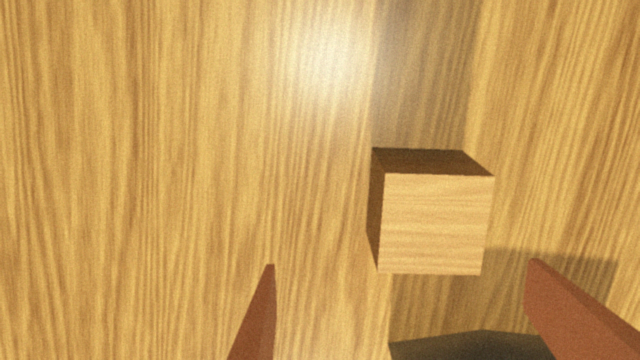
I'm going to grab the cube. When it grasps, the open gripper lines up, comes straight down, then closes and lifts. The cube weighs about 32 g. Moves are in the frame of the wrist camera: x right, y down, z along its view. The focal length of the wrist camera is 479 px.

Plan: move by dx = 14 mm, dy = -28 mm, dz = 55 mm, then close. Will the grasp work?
Yes

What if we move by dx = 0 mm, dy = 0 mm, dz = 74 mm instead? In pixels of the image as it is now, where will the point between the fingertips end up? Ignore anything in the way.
(372, 248)

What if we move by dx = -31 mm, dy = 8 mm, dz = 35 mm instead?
(296, 285)

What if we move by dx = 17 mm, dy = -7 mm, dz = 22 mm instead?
(441, 251)

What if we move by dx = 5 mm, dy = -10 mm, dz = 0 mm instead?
(418, 250)
